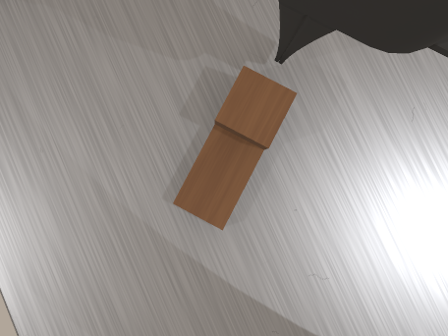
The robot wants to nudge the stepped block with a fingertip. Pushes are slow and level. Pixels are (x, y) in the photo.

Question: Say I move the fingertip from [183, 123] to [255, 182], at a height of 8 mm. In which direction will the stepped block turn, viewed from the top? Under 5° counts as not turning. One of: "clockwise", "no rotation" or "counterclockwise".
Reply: counterclockwise
